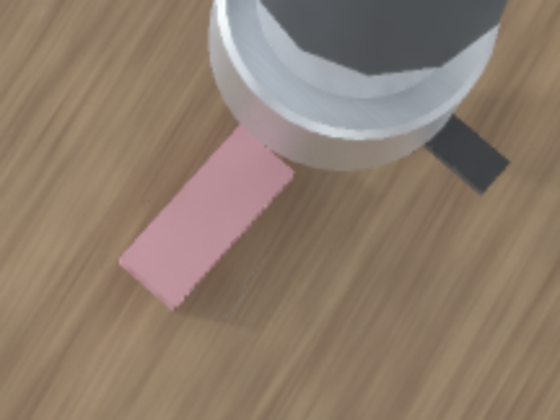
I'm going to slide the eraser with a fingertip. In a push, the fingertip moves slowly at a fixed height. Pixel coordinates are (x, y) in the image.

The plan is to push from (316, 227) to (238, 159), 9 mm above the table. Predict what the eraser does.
It slides, and turns counterclockwise by about 40° (seen from above).
